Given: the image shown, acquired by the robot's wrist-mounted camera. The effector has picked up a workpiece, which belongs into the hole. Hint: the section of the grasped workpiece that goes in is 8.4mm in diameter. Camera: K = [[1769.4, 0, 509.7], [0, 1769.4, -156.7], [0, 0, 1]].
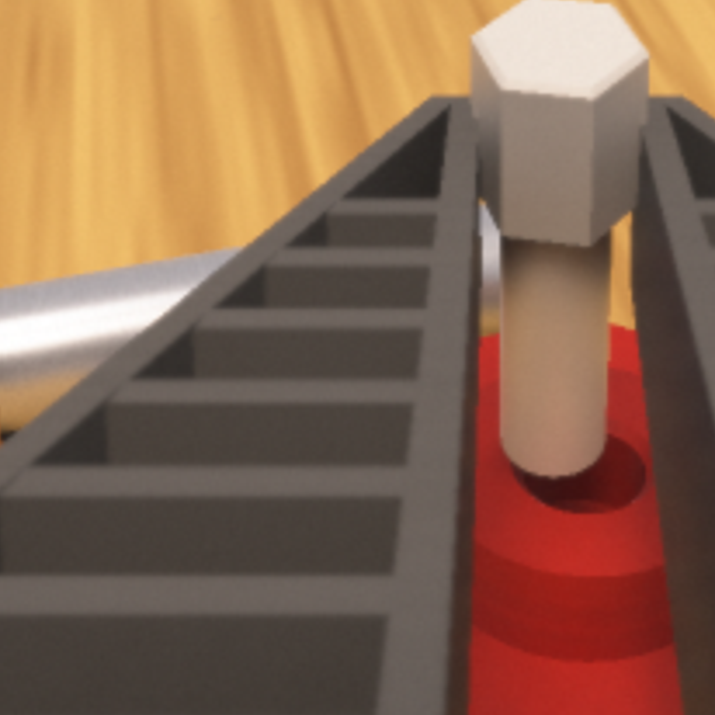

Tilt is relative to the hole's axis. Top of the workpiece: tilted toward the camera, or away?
Toward
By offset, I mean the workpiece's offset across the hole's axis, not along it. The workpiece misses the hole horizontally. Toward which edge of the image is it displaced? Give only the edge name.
left
